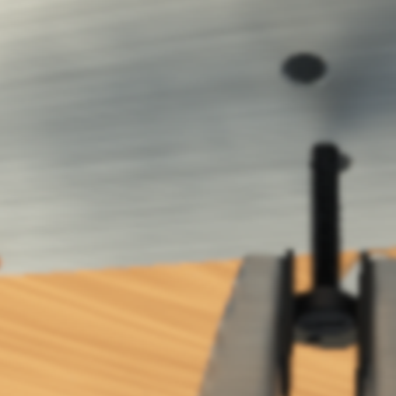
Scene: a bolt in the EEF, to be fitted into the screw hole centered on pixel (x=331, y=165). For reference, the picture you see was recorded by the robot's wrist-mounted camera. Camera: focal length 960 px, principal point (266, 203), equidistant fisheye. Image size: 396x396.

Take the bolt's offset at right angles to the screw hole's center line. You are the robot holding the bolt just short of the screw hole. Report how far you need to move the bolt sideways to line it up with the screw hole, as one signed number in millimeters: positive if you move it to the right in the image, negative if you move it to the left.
+1 mm
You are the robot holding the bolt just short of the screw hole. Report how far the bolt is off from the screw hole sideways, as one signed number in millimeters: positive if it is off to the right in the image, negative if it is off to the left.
-1 mm
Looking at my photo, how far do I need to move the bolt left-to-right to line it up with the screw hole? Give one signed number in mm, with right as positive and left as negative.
+1 mm
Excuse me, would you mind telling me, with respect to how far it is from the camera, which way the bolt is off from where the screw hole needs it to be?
Too near the camera
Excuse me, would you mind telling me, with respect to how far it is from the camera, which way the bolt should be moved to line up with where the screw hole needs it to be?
Farther from the camera
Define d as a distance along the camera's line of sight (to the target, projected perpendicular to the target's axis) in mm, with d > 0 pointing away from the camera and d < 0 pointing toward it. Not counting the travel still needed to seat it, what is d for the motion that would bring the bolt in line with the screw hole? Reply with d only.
7
